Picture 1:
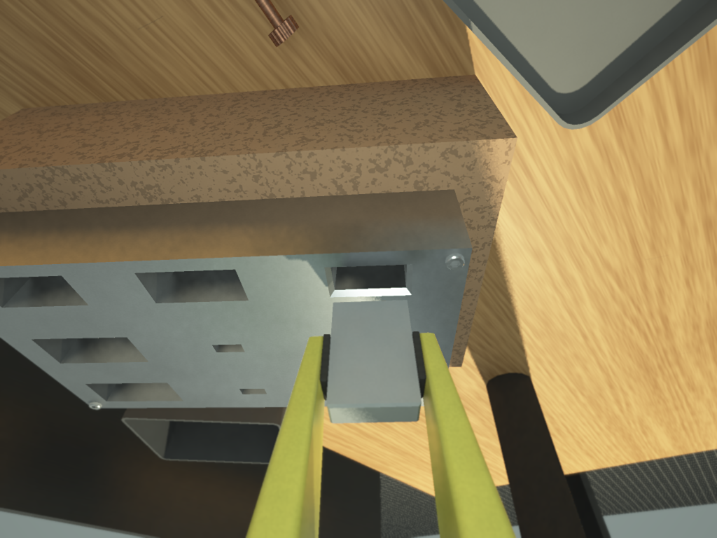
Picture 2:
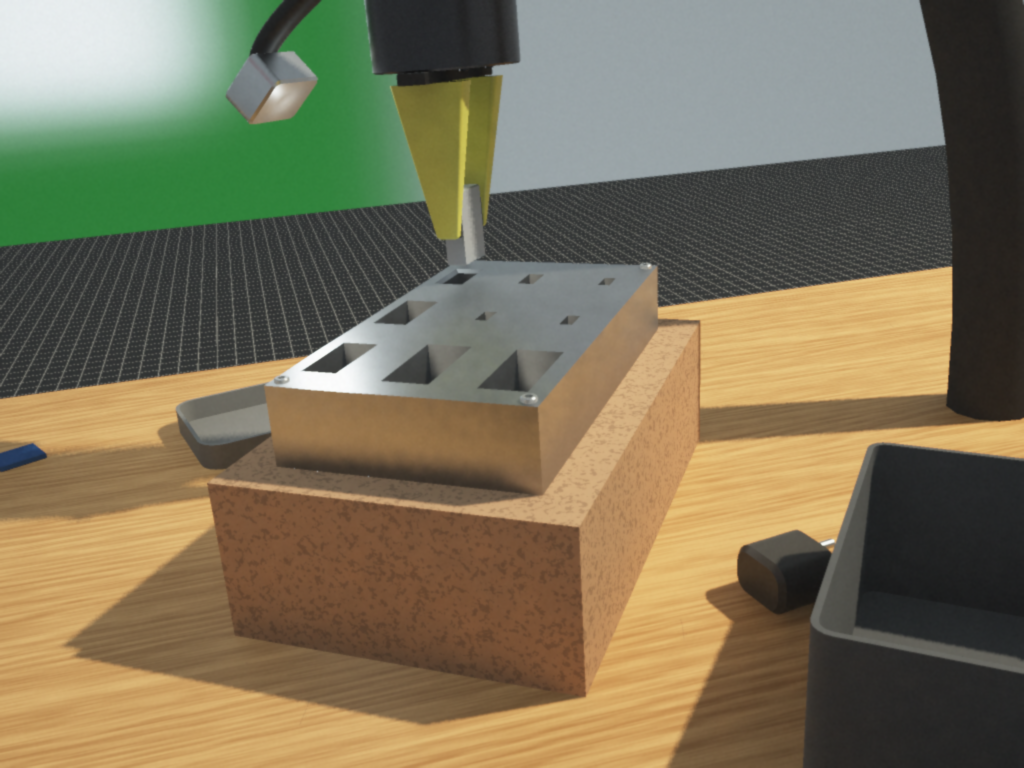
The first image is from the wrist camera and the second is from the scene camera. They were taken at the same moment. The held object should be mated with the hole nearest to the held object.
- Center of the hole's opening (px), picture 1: (369, 281)
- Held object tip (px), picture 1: (370, 309)
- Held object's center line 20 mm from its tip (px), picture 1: (371, 354)
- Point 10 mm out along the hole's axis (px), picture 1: (369, 301)
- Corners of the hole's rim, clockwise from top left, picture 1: (330, 270), (407, 268), (406, 291), (334, 293)
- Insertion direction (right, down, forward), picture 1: [0.03, -0.70, 0.71]
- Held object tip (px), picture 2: (467, 260)
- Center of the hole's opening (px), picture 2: (459, 276)
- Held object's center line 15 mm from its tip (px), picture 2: (464, 234)
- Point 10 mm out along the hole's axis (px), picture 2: (457, 259)
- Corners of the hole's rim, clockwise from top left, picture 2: (438, 282), (458, 269), (478, 270), (459, 283)
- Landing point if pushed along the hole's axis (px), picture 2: (468, 276)
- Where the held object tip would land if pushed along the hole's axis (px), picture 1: (370, 291)

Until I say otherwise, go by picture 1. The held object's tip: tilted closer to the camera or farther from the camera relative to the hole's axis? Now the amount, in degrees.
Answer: 1.9° farther

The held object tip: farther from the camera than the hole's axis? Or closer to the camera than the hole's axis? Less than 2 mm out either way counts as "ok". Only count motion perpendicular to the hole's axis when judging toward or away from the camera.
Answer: Farther

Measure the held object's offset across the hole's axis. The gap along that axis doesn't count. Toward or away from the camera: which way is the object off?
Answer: Away from the camera

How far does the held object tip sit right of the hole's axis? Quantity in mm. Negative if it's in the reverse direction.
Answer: 0.4

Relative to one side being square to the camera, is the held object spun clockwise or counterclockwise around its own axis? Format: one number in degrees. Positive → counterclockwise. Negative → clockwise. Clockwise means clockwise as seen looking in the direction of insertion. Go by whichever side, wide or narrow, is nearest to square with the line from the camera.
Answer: 0.0

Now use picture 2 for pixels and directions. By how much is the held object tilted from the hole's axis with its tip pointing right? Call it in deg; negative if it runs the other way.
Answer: 1.0
